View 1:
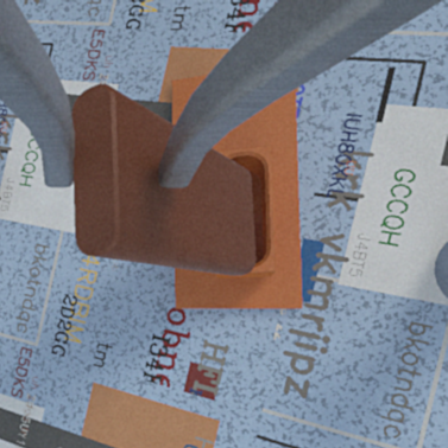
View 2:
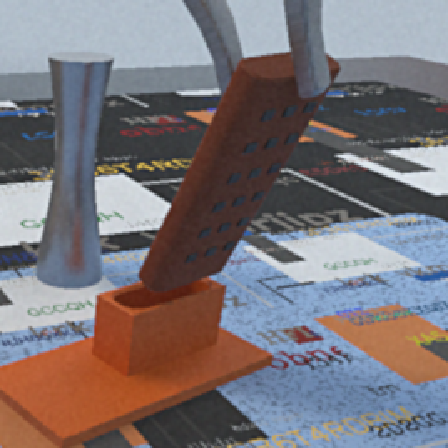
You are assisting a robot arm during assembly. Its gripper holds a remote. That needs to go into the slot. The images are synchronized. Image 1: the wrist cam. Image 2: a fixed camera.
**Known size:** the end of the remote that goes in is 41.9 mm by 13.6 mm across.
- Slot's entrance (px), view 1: [243, 209]
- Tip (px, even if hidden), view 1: [236, 221]
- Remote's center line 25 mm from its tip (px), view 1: [208, 211]
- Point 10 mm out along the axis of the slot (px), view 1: [244, 204]
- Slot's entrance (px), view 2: [162, 289]
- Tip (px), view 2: [180, 272]
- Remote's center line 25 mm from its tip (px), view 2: [207, 223]
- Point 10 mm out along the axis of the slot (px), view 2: [165, 266]
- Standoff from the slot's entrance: 7.3 mm
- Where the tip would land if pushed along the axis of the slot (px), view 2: [178, 289]
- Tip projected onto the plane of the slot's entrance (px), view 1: [236, 225]
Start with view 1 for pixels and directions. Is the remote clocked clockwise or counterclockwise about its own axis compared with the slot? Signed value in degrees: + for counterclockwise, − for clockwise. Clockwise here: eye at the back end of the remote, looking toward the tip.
1.7
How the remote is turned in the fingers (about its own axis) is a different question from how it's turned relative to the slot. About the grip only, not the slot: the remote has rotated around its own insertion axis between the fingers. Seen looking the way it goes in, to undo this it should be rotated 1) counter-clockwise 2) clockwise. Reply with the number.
2
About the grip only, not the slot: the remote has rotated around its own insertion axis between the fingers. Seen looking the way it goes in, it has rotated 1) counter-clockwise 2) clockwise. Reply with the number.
1
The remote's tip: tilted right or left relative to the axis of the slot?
Right
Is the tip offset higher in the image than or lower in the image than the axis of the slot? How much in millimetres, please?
6.0 mm lower
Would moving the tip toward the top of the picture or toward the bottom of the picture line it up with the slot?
Up
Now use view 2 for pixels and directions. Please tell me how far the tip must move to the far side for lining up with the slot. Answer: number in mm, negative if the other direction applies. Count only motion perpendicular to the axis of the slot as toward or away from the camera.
-2.3
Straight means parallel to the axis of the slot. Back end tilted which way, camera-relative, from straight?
Toward the camera.
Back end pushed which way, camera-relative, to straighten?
Away from the camera.
